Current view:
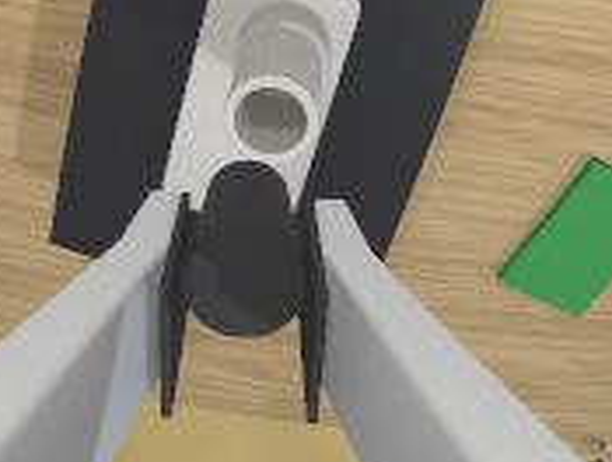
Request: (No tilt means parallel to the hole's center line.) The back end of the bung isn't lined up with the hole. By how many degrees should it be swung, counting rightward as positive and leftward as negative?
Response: -3.5°
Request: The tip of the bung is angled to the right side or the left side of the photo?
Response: It is angled to the left side.
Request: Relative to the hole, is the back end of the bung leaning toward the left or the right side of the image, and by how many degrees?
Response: Toward the right side, 3.5 degrees
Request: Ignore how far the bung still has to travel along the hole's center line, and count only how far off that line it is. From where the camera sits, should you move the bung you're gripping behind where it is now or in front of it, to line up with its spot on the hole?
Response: Behind
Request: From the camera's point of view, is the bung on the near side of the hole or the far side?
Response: The near side.
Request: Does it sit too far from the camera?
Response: No.
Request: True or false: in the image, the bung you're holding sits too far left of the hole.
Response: True
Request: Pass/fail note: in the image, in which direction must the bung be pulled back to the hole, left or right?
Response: Right
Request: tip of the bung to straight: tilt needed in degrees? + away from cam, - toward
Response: -8.4°
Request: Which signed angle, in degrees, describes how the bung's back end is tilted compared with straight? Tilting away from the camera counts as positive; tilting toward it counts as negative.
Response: -8.4°
